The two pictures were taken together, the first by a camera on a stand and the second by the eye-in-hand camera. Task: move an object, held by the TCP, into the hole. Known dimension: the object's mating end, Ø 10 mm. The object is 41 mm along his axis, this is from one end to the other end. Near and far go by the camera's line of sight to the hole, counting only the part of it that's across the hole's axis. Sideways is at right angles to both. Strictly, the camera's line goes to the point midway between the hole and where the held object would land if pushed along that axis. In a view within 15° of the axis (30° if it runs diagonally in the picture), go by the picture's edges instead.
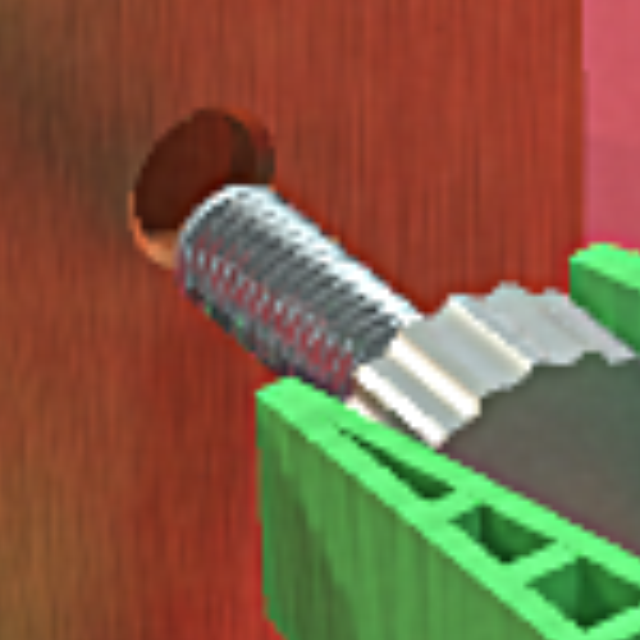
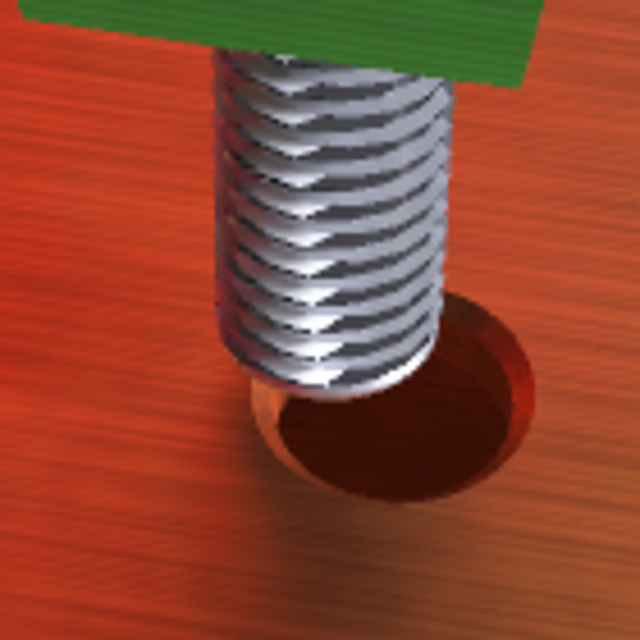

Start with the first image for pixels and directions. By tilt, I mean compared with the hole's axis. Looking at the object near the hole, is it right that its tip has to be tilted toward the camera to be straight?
Yes

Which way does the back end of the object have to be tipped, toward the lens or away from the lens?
Away from the lens

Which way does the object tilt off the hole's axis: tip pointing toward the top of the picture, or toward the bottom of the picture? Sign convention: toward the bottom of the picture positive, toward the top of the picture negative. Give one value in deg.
-4

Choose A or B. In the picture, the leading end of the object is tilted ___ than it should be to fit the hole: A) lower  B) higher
B

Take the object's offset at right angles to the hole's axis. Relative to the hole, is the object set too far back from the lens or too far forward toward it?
Too far back from the lens, 2 mm.

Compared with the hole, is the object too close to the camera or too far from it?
Too far

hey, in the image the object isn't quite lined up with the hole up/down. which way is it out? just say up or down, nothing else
down

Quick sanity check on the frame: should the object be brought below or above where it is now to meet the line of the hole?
Above
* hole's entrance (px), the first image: x=203, y=186
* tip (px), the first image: x=230, y=243
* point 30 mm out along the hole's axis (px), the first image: x=463, y=362
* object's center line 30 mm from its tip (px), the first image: x=458, y=438
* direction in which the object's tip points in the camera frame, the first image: [-0.52, -0.44, 0.73]
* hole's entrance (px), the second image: x=393, y=389
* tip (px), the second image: x=328, y=324
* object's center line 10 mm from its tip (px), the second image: x=332, y=154
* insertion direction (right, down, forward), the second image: [-0.03, 0.64, 0.77]
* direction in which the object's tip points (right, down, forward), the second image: [-0.04, 0.71, 0.71]
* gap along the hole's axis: 3 mm
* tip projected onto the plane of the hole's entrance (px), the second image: x=328, y=374
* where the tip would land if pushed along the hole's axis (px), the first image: x=201, y=224

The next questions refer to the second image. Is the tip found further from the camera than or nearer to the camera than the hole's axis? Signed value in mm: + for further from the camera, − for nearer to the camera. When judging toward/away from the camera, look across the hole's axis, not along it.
+1

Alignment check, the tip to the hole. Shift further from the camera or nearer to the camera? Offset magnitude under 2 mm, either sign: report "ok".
ok
